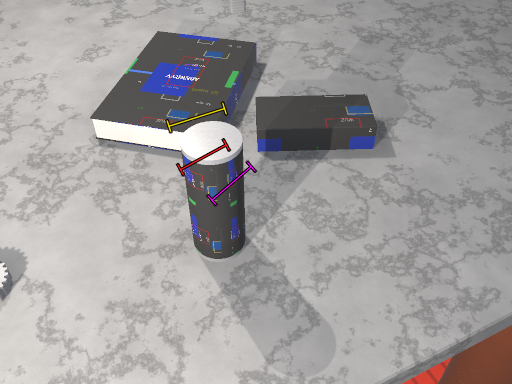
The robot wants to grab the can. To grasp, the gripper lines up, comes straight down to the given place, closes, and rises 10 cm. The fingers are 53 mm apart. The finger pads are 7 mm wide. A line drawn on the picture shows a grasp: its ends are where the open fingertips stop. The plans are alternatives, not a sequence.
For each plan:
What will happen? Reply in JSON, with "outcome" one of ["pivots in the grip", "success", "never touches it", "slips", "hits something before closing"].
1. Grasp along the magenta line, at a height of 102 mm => {"outcome": "slips"}
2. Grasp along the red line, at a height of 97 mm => {"outcome": "slips"}
